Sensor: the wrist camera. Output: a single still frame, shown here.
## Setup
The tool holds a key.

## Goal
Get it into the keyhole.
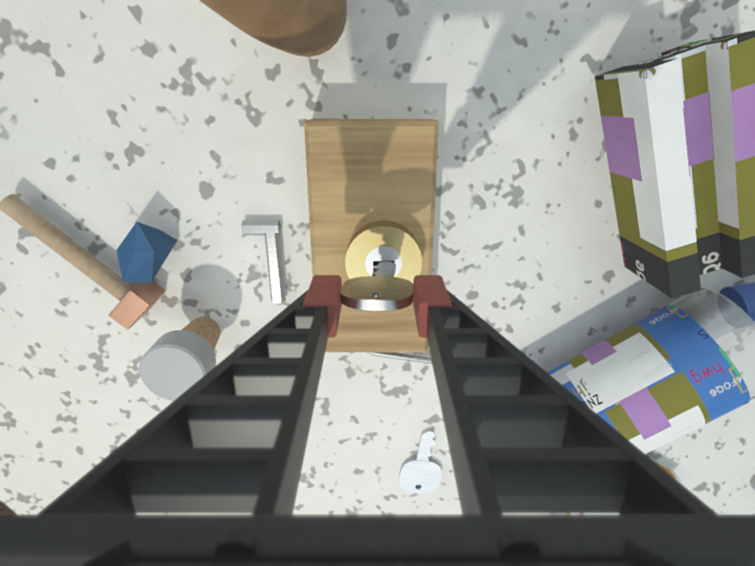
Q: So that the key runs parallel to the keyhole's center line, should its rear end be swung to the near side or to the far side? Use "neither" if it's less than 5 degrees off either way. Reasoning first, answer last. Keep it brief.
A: If it were straight, the key would be seen about 19° from end-on
It's seen about 17° from end-on
Its rear end leans 19 - 17 = 2° to the near side, so its tip points to the far side
Answer: neither
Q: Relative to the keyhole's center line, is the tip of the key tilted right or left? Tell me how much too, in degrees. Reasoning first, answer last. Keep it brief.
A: Tip at x=385, y=264
30 mm back along its center line: x=378, y=288
If it were straight, that would be at x=387, y=292
The difference has a component of 8.6 px left
At about 2.86 px/mm, that's 8.6 / 2.86 = 3.0 mm
Its rear end leans asin(3.0 / 30) = 6° that way, so its tip points right
Answer: 6 degrees right
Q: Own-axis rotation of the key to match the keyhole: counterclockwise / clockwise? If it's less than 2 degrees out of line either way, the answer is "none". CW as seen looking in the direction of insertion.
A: none
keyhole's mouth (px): x=383, y=263
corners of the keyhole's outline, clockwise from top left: x=372, y=260, x=394, y=260, x=394, y=266, x=372, y=266
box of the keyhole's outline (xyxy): [372, 260, 394, 266]
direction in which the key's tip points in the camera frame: [0.10, -0.32, 0.94]
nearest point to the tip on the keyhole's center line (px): x=383, y=265
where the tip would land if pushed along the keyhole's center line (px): x=385, y=262
